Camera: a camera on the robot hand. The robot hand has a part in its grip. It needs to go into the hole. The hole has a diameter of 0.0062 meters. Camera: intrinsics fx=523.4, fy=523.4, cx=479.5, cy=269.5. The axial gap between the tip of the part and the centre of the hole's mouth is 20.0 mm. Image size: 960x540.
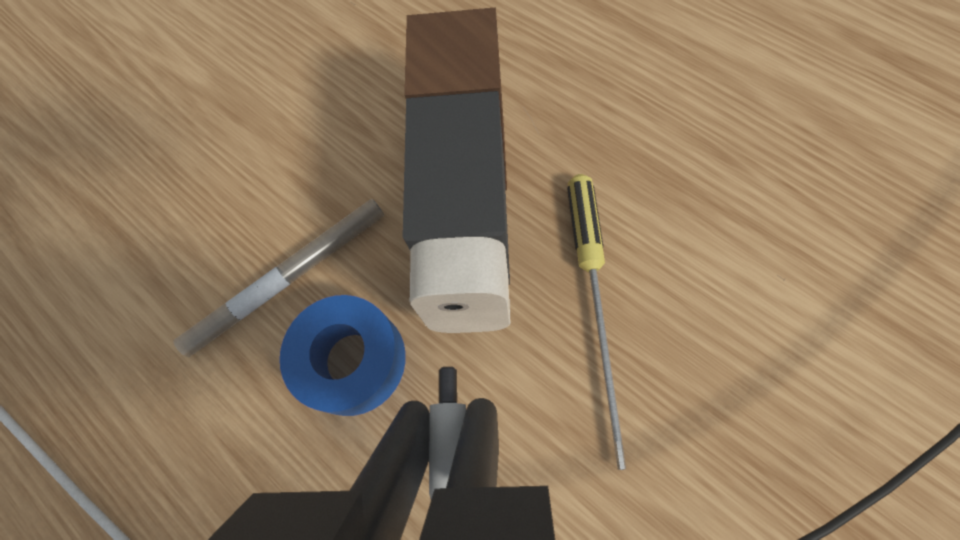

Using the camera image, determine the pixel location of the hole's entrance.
[453, 307]
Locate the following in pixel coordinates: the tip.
[447, 367]
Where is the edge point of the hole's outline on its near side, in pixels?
[453, 304]
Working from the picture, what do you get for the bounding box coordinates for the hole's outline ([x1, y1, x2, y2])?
[443, 304, 463, 309]
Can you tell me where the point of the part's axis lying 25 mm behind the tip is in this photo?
[448, 456]
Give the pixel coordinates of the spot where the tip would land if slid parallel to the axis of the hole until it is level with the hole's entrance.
[447, 303]
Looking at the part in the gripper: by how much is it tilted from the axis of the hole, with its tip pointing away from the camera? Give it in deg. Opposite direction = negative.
1
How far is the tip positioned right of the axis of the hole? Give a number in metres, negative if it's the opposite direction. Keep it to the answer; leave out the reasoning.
-0.002
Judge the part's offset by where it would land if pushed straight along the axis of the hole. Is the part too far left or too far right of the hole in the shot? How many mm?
Left, 2 mm
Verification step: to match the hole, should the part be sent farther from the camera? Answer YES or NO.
YES
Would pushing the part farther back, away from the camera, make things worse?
No
